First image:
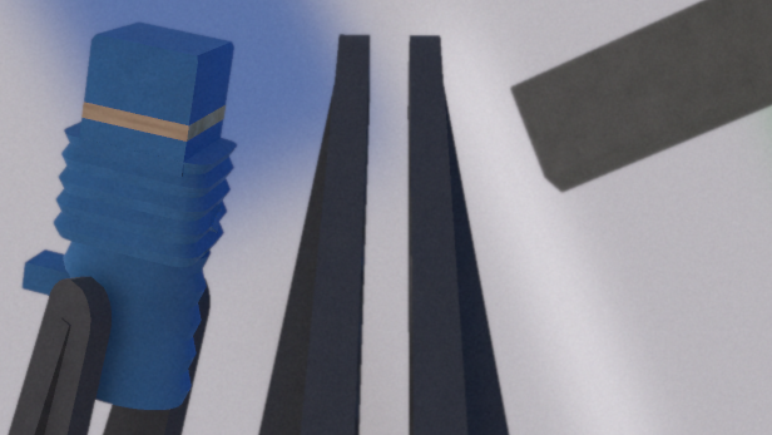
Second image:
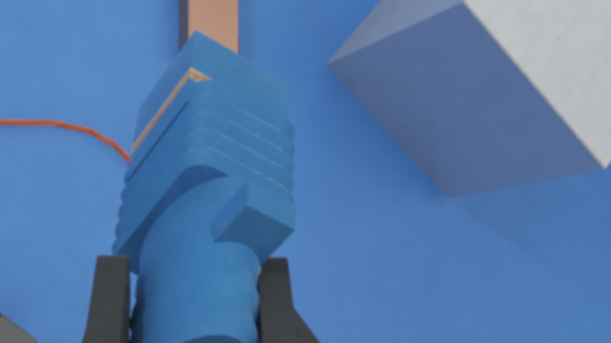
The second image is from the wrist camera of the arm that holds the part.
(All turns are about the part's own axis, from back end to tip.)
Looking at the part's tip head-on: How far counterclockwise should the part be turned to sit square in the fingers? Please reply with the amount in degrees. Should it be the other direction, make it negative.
-31
